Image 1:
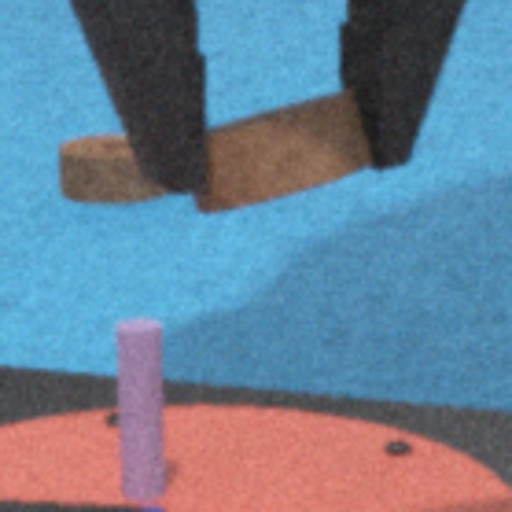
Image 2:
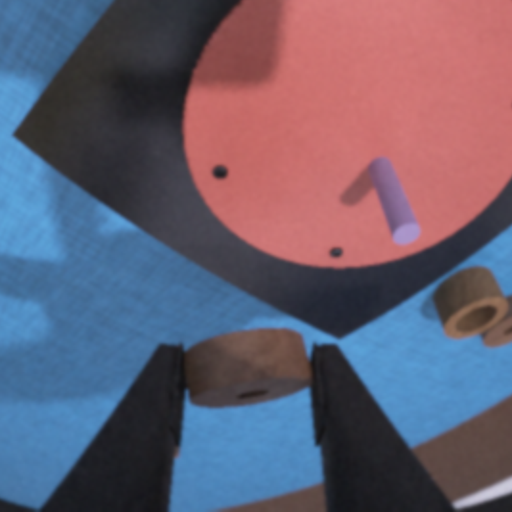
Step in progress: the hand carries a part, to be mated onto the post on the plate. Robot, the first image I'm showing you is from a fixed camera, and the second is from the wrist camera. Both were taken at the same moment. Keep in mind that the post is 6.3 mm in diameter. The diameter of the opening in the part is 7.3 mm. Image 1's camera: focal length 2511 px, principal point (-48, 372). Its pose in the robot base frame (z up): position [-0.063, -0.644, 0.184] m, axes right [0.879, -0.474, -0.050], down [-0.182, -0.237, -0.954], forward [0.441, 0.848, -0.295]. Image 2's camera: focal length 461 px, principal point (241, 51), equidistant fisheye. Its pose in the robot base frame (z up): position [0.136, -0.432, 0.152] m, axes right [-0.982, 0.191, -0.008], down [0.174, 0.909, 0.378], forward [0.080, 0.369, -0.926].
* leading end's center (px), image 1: (284, 188)
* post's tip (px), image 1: (138, 325)
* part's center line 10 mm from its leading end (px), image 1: (266, 125)
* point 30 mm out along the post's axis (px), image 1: (132, 114)
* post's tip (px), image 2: (406, 234)
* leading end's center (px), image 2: (243, 348)
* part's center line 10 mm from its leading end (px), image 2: (251, 388)
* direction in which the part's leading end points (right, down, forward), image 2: [-0.17, -0.57, 0.80]
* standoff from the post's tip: 10 mm
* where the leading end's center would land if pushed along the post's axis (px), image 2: (243, 314)
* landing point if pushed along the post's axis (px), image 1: (284, 252)
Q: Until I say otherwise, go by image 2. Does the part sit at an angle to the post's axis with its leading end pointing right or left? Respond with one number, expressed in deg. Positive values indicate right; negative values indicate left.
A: -7
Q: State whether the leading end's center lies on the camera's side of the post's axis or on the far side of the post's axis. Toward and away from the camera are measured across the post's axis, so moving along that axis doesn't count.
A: far side
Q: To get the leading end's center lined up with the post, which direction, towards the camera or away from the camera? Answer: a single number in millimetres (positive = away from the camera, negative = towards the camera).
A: -19
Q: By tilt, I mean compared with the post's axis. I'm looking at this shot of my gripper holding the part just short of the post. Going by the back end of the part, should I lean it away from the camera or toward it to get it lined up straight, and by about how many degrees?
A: Toward the camera, 15°
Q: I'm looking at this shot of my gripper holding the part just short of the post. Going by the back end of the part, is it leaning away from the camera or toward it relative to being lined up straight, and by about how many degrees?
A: Away from the camera, 15°
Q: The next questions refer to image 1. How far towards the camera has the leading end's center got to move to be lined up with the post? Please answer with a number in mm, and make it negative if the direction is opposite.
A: 38
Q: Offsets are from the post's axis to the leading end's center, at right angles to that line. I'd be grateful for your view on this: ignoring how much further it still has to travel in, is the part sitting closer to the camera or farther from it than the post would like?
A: farther
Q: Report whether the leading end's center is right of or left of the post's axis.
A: right
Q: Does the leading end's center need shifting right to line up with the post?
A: no
